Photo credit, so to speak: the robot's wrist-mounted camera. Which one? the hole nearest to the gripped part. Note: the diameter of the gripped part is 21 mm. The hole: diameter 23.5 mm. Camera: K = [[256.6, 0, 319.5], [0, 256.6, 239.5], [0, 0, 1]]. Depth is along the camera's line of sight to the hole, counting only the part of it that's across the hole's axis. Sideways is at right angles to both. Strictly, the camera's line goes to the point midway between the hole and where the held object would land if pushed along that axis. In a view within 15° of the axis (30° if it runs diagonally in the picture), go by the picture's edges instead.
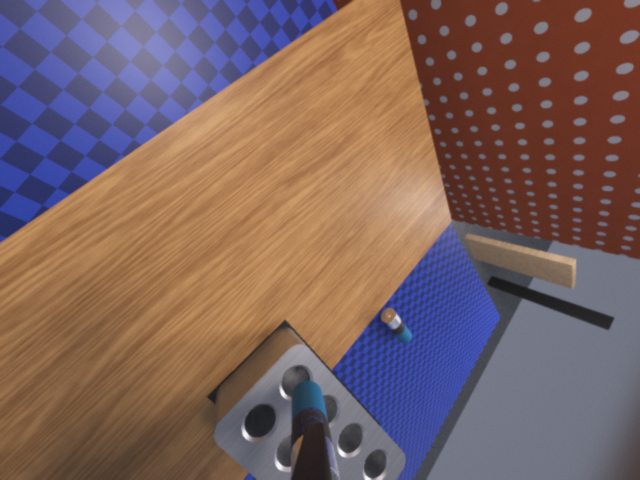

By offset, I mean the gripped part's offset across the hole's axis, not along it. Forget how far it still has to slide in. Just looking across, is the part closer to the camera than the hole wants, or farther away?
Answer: closer

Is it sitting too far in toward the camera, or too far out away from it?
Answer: Too far in toward the camera

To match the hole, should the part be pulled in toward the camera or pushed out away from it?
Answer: Pushed out

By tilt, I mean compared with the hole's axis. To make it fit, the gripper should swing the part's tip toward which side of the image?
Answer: Left

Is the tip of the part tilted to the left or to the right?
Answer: The tip is tilted to the right.
